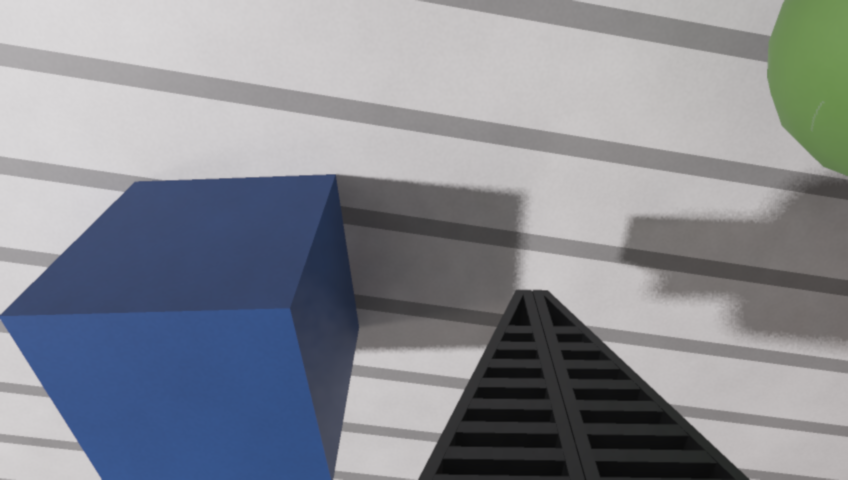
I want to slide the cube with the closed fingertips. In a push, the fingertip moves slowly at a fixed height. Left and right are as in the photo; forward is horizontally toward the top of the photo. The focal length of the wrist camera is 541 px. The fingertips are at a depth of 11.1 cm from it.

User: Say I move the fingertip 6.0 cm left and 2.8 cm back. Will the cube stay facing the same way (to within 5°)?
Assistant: No

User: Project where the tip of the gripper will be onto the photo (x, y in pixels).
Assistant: (261, 403)

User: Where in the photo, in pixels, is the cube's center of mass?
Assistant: (227, 323)

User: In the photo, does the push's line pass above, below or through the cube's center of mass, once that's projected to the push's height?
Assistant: Below it

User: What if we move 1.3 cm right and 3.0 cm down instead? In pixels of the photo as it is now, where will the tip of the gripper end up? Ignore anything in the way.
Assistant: (562, 236)
